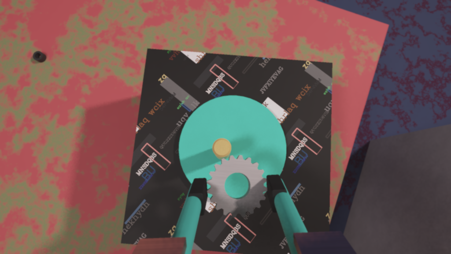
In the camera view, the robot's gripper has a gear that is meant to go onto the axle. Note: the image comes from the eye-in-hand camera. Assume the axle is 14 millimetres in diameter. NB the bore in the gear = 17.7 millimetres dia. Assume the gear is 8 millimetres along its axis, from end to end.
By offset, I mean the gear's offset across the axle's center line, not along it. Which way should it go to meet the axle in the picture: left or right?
Left
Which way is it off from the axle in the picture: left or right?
Right
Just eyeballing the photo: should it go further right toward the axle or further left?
It should go further left.
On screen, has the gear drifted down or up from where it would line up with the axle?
Down
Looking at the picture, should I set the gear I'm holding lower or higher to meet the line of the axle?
higher
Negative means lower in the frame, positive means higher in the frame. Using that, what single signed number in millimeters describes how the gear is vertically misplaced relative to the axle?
-27 mm
